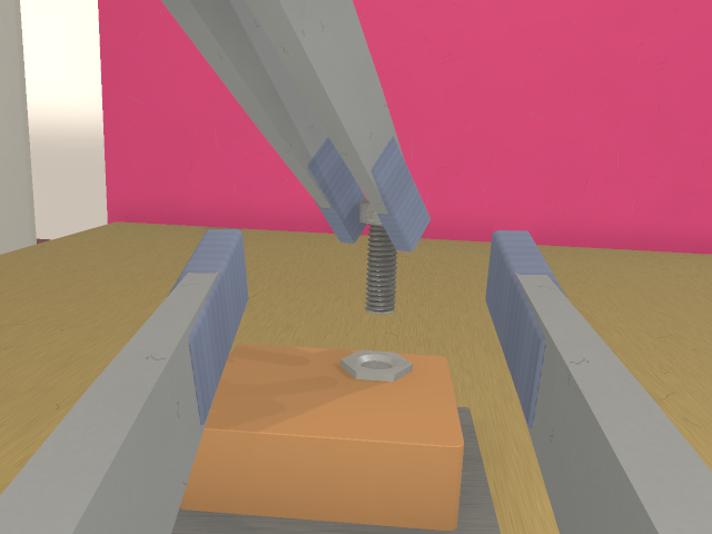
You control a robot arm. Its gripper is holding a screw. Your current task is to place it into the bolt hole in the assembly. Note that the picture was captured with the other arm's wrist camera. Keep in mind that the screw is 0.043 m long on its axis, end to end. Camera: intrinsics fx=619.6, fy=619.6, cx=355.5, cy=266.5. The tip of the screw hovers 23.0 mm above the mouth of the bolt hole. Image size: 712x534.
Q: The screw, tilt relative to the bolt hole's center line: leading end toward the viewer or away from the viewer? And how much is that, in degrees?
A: 2° toward
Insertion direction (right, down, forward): [-0.04, 0.98, 0.21]
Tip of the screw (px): (379, 310)
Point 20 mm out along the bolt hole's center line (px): (379, 314)
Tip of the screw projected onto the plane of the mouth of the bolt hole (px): (377, 366)
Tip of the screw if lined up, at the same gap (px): (379, 306)
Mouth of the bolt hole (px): (376, 361)
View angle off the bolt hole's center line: 69°
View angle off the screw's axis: 76°
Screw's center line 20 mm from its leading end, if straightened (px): (382, 260)
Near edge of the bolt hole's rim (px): (376, 367)

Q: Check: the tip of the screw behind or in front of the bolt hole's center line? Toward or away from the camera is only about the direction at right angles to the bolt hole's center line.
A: In front
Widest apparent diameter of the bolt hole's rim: 31 px
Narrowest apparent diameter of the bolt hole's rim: 11 px
